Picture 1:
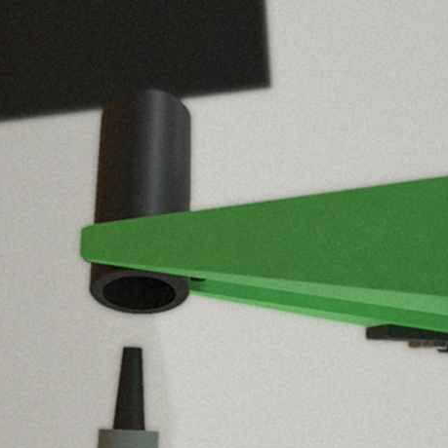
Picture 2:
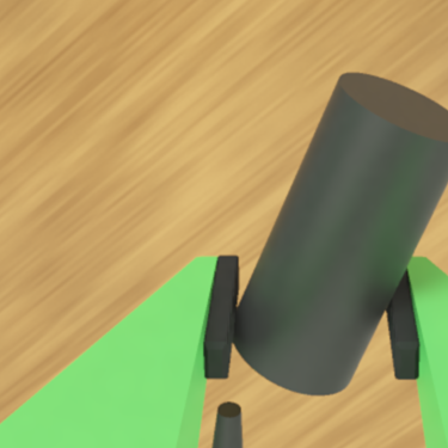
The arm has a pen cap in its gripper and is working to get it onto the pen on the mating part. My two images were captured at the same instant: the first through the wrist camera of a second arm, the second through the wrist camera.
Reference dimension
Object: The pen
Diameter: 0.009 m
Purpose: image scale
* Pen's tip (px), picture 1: [132, 347]
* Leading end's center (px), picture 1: [139, 293]
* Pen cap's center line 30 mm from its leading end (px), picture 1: [146, 123]
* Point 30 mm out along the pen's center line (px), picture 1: [143, 127]
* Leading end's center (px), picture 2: [290, 350]
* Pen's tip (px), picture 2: [229, 409]
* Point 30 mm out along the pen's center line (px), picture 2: [241, 162]
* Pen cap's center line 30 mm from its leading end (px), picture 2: [403, 109]
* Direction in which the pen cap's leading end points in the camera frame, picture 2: [-0.38, 0.89, 0.26]
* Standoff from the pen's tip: 8.1 mm
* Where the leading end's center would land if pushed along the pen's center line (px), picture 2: [285, 413]
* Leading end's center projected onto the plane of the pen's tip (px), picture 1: [136, 350]
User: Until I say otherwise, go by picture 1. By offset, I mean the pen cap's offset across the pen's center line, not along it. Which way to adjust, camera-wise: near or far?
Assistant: Near.
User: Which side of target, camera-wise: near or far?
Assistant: Far.
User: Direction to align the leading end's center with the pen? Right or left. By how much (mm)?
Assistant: Left, 0.5 mm
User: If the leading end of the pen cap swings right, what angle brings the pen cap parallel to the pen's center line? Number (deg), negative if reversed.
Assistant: 0
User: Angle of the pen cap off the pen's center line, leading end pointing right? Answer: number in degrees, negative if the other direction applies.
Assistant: 0
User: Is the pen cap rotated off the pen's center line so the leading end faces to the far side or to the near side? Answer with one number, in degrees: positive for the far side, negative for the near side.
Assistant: -19
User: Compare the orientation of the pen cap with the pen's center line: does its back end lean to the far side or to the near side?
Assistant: Far side
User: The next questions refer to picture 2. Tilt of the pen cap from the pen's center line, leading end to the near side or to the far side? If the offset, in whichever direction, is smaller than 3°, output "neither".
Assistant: neither
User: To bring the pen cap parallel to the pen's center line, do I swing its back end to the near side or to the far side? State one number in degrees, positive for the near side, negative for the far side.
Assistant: 1
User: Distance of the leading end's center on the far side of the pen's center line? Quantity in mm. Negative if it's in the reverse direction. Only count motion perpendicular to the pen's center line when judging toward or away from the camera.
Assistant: -0.2
